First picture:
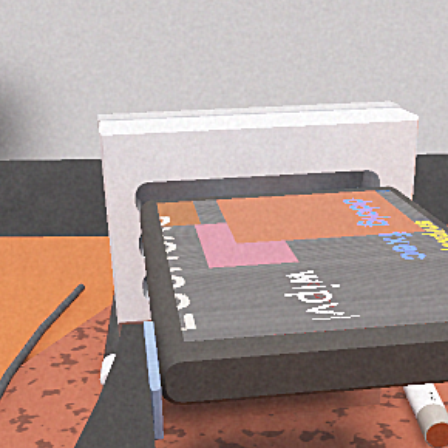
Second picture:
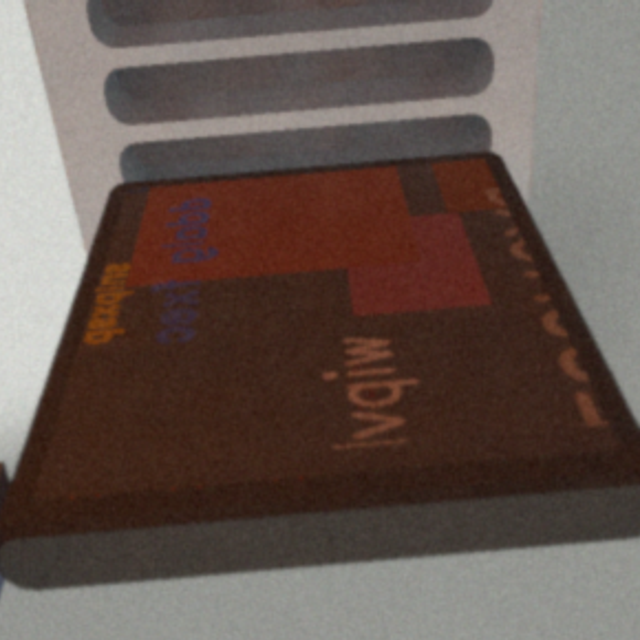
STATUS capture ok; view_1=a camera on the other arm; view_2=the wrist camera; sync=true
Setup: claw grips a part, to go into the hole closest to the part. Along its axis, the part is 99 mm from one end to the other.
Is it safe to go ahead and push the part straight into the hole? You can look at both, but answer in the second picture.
Yes. It's lined up and straight, so slide it straight in.

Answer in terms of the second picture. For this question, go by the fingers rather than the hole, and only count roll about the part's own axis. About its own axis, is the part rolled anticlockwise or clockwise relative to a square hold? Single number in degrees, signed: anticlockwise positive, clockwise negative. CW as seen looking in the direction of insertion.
1

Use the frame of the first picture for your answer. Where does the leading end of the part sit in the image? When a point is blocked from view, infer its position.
(271, 209)

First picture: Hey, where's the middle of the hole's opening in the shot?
(259, 193)

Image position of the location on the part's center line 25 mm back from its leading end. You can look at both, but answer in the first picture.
(289, 235)

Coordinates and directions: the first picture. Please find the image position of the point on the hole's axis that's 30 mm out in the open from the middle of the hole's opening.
(278, 221)

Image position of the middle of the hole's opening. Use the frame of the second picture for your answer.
(306, 155)

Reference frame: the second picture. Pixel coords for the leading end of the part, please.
(307, 190)

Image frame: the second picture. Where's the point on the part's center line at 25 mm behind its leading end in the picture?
(311, 247)

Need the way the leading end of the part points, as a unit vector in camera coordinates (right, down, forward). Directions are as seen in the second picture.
[-0.06, -0.65, 0.76]

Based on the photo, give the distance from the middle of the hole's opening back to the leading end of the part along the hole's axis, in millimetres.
18.3

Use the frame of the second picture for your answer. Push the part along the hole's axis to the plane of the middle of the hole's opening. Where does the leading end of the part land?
(305, 156)

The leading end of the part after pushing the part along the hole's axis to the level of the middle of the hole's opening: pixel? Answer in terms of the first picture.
(260, 193)
